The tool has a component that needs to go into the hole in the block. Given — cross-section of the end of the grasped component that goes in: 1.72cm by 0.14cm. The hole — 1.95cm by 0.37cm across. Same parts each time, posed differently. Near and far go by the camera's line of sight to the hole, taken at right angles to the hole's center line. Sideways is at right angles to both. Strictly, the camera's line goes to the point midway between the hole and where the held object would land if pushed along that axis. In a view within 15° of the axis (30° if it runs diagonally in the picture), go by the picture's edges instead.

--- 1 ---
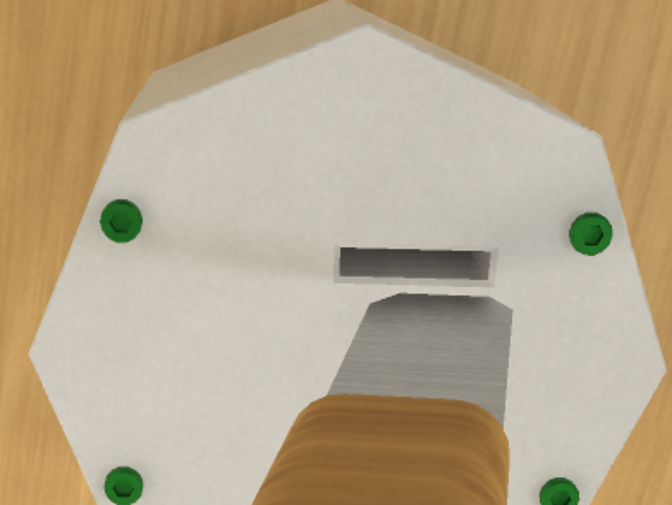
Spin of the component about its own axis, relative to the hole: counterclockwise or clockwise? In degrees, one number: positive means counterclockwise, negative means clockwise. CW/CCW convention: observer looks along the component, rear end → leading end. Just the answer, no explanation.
+1.6

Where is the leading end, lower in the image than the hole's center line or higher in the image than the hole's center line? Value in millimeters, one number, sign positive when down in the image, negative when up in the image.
+2.7

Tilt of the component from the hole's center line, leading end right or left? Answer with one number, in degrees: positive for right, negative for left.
+10.5

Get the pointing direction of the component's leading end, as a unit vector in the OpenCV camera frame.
[0.18, -0.39, 0.91]

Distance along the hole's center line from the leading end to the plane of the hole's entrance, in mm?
Unclear when looking along the axis: about 0 to 10 mm. A look from the side would help.

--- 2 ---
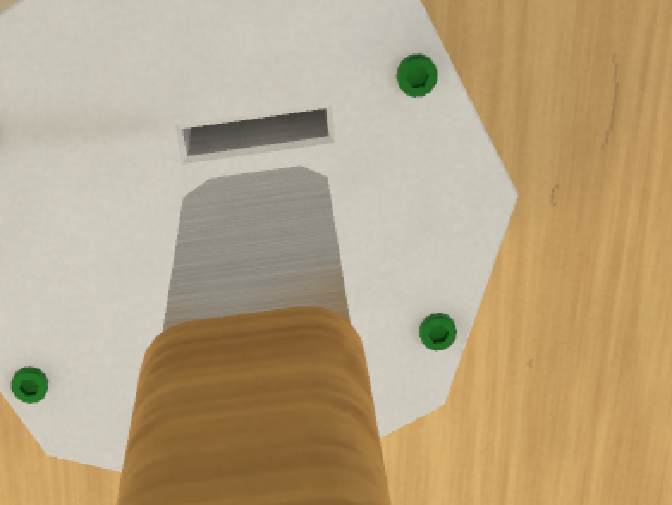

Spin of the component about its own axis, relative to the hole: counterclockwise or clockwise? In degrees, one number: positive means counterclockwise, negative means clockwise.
0.0

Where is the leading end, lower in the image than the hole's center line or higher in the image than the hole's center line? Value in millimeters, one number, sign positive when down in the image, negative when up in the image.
+0.1

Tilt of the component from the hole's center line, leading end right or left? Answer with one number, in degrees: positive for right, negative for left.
-0.1

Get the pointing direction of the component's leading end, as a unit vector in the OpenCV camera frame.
[0.00, -0.50, 0.87]

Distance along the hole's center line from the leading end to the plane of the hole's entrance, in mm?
Unclear when looking along the axis: about 2 to 23 mm. A look from the side would help.

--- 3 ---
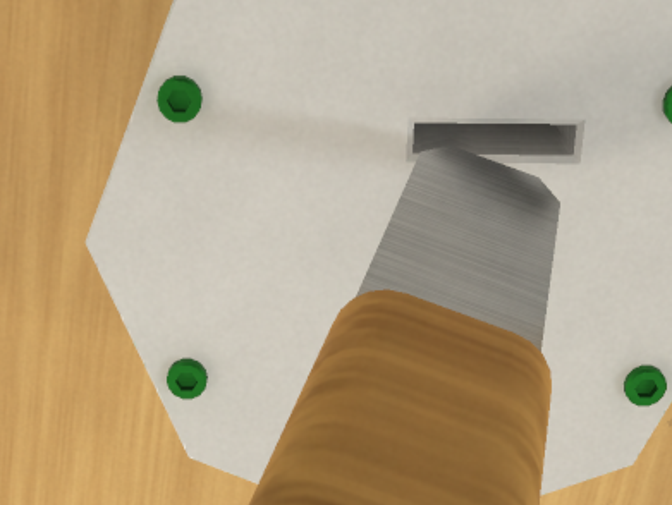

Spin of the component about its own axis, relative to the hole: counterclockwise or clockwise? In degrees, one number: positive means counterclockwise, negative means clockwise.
-16.6

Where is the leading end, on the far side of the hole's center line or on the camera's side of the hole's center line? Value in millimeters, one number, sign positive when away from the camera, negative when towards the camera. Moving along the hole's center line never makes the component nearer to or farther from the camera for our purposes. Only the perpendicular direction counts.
+2.1

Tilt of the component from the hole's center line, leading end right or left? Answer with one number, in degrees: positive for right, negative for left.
+9.6

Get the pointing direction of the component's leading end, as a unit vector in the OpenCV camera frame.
[0.22, -0.50, 0.84]

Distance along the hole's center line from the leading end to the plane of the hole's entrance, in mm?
1.7 mm
